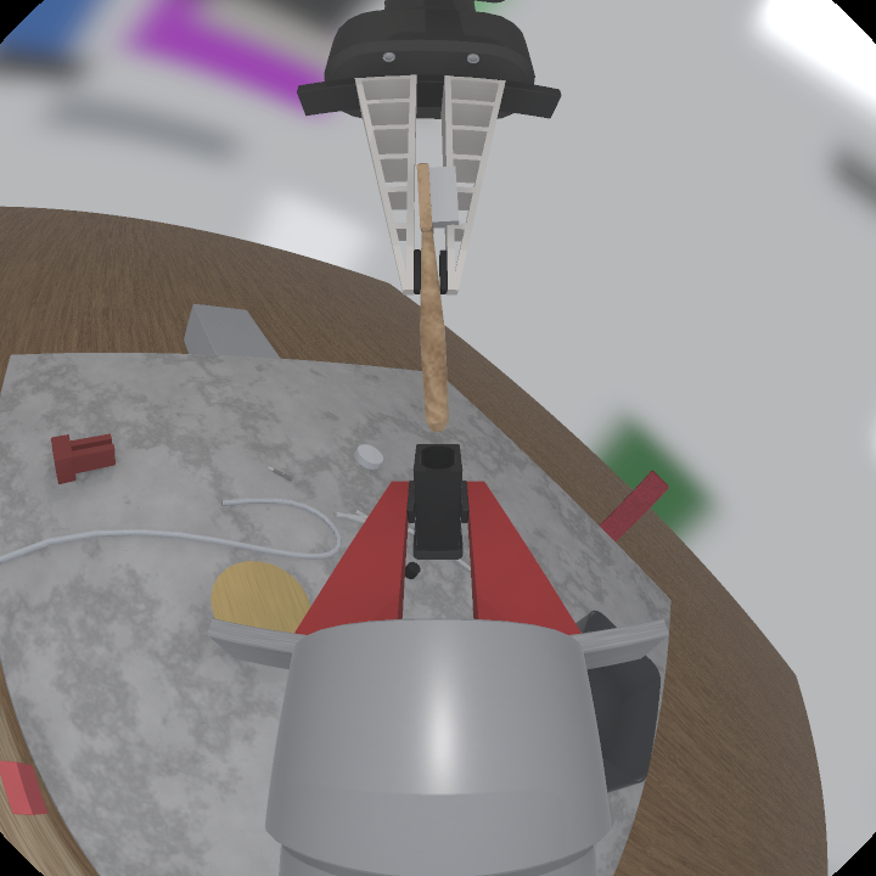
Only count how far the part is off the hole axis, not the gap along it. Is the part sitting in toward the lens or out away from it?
out
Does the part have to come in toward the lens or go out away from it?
in
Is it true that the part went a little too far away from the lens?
Yes
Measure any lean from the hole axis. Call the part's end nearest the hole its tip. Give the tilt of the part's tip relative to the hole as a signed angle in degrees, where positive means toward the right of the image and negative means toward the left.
+3.0°
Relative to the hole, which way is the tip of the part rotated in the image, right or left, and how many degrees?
Right, 3.0 degrees
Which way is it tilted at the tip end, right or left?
right
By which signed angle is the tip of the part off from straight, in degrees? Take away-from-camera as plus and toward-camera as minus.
-6.3°
